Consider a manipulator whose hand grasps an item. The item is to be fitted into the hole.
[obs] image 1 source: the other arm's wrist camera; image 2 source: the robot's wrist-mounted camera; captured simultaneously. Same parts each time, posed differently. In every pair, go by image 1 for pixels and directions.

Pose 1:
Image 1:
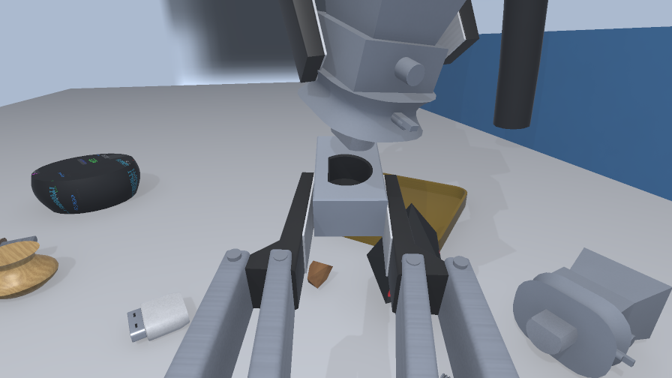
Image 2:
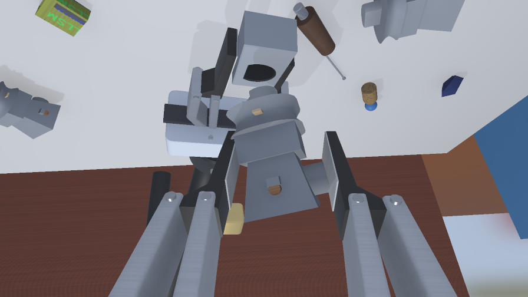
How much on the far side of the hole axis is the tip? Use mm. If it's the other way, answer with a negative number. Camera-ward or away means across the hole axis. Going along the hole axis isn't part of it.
1.9
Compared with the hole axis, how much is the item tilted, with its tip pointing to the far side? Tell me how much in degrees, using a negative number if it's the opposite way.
-4
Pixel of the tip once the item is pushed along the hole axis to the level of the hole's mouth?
(350, 166)

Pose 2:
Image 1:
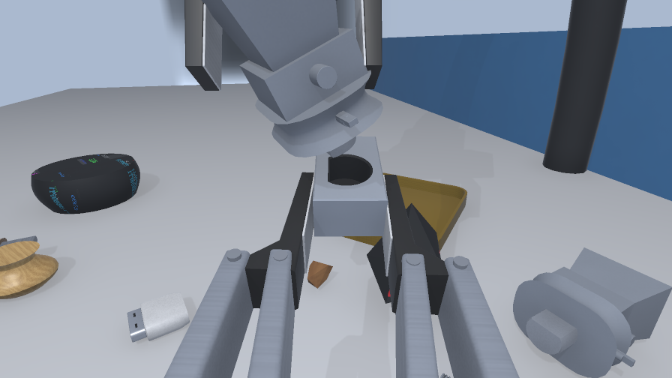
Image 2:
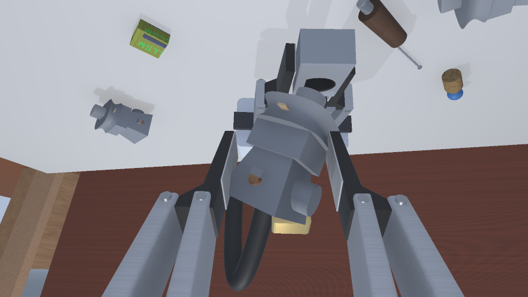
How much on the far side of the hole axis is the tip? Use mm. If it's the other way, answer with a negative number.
5.8
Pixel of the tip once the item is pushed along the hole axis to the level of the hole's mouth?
(335, 161)

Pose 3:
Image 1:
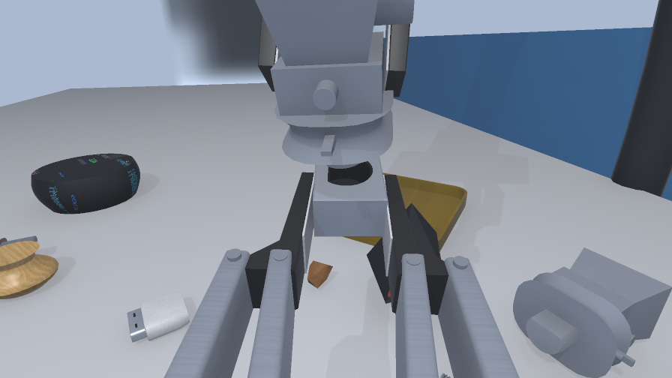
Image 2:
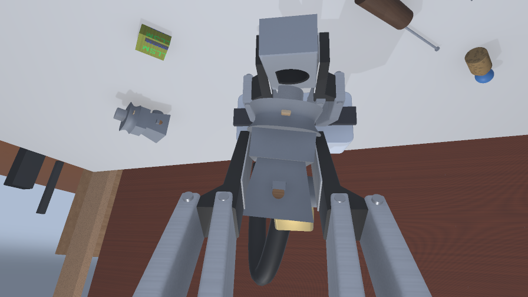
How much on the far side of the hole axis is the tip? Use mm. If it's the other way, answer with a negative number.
-1.6
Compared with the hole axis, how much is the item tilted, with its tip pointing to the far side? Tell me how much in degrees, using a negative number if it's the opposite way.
0
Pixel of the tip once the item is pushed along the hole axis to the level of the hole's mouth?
(342, 171)

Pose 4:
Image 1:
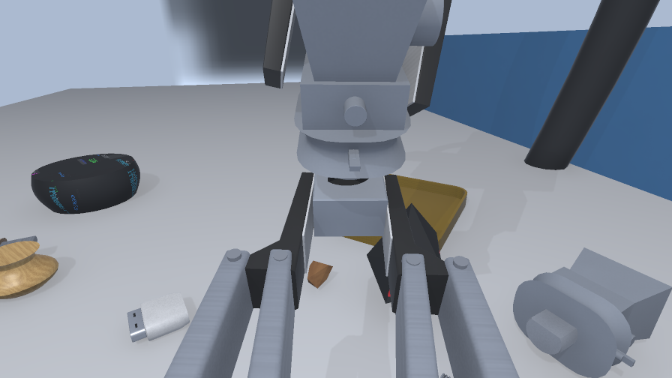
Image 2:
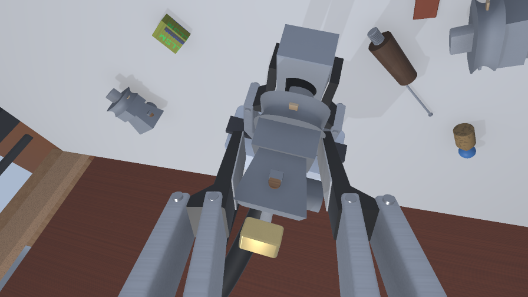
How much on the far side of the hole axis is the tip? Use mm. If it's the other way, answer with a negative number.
-2.1
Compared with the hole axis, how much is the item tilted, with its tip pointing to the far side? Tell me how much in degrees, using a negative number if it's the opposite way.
0
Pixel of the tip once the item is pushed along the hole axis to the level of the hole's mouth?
(349, 171)

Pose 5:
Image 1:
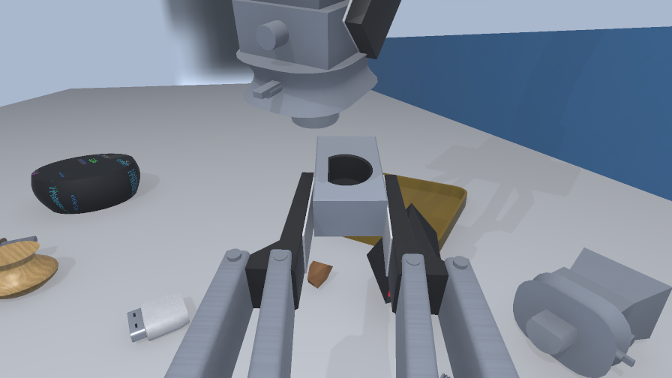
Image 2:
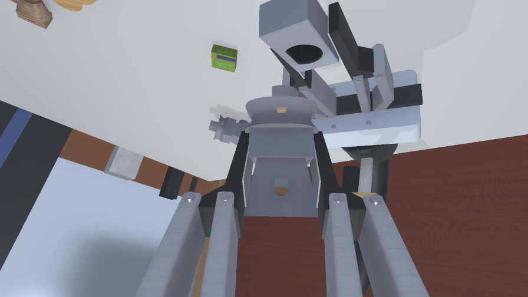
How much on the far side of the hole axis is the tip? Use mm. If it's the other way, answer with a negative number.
4.3
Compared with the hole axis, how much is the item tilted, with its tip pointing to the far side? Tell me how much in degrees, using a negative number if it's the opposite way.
0
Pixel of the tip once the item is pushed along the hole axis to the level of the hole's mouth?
(316, 163)
